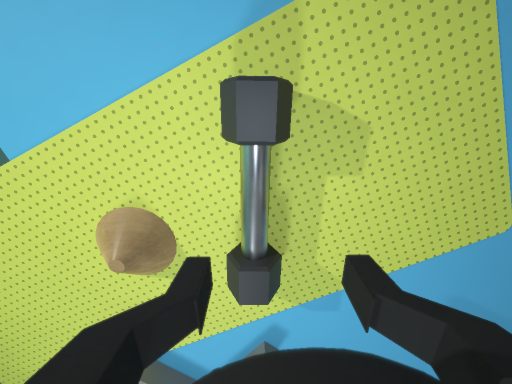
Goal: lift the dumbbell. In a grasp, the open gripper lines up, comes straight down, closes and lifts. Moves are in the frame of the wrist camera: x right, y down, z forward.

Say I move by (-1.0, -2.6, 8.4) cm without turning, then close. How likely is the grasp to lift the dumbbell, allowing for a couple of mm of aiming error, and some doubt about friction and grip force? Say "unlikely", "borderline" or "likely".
borderline
